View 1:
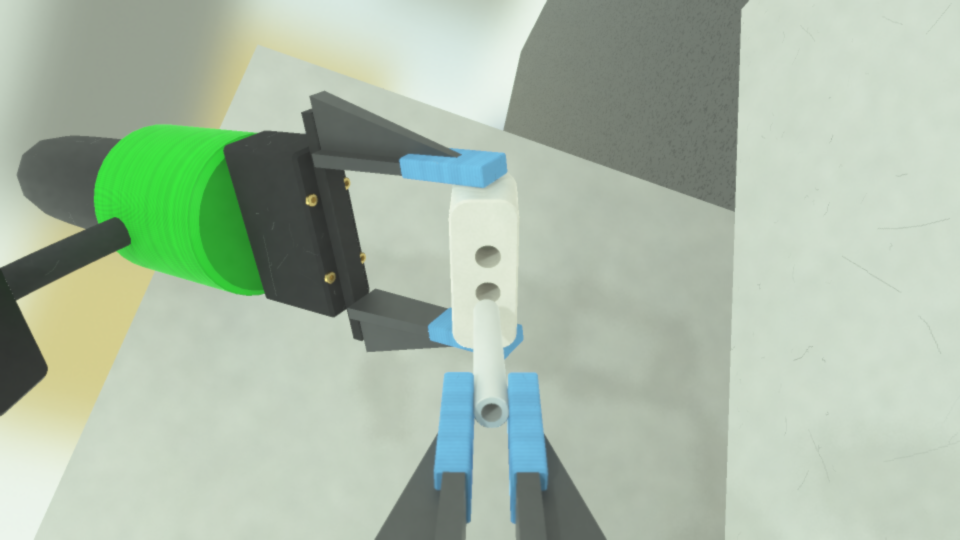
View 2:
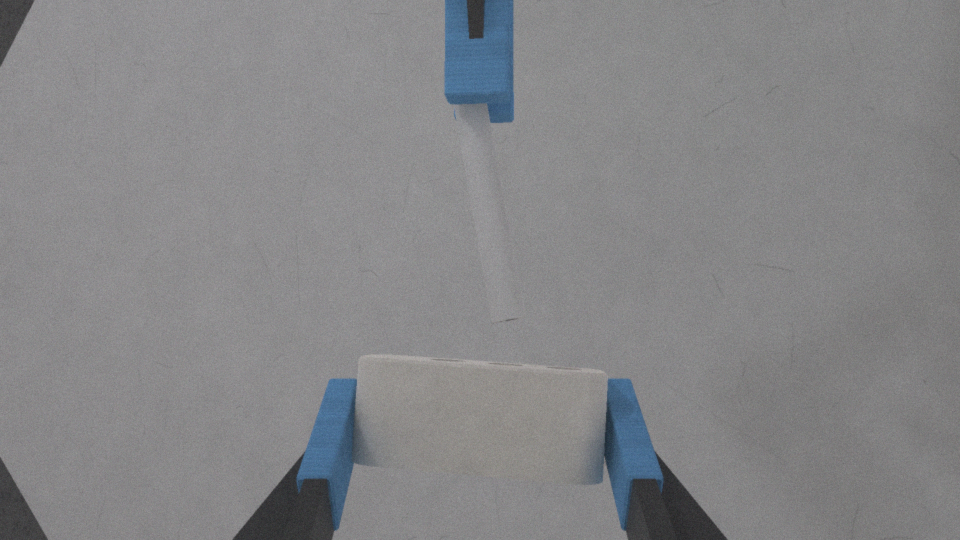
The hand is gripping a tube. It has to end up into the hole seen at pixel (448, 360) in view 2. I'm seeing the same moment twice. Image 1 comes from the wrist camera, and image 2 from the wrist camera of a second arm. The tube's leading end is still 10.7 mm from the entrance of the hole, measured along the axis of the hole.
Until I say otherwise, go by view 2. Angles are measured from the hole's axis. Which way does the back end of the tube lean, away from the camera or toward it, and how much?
Away from the camera, 3 degrees.
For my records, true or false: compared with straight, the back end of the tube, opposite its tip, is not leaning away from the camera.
False
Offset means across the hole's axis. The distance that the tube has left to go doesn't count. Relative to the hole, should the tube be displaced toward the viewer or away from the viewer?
Away from the viewer
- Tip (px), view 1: (486, 311)
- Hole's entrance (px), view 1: (487, 256)
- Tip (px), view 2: (509, 320)
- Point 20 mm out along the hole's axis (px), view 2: (453, 278)
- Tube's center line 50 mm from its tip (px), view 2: (473, 124)
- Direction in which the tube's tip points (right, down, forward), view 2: [0.17, 0.98, -0.14]
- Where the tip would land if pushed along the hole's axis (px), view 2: (506, 364)
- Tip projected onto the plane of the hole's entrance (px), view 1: (486, 293)
